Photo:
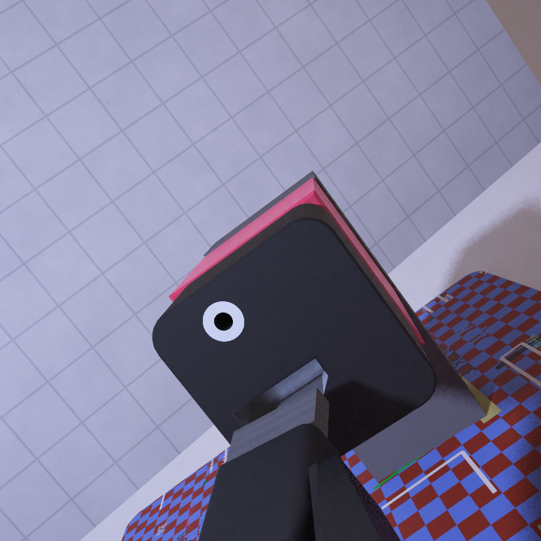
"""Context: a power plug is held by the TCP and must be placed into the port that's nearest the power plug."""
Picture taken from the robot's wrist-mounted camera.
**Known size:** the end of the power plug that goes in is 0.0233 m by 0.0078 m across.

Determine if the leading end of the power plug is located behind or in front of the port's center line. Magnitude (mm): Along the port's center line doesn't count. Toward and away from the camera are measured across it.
behind, 2.2 mm

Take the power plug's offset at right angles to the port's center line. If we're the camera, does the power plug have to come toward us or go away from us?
toward us

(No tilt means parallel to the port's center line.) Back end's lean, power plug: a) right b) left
b

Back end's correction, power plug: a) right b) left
a

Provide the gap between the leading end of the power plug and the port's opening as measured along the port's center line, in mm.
6.5 mm

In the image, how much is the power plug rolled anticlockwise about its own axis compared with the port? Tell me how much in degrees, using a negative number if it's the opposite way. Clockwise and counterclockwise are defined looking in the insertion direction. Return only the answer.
-0.9

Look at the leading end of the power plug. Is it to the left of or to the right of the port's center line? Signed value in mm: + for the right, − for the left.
0.5

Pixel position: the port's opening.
(284, 400)

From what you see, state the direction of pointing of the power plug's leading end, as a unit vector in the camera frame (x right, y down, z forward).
[0.12, -0.41, 0.90]

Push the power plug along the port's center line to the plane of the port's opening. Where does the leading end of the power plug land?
(285, 408)

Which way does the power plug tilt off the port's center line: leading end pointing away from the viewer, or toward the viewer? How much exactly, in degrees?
toward, 12.5 degrees

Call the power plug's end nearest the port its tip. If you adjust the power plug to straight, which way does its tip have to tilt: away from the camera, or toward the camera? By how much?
Away from the camera, 12.5 degrees

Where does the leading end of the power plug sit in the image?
(284, 421)
